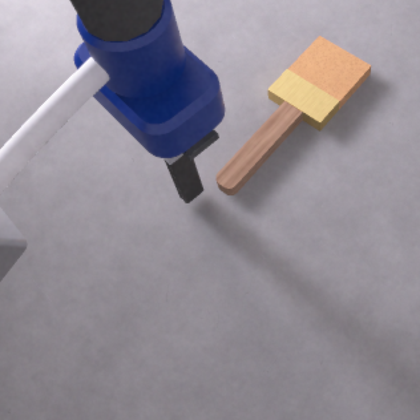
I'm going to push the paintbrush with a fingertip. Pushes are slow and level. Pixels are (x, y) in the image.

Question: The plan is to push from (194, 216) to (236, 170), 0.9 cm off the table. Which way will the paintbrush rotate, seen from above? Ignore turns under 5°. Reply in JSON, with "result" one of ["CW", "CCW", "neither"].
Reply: {"result": "neither"}
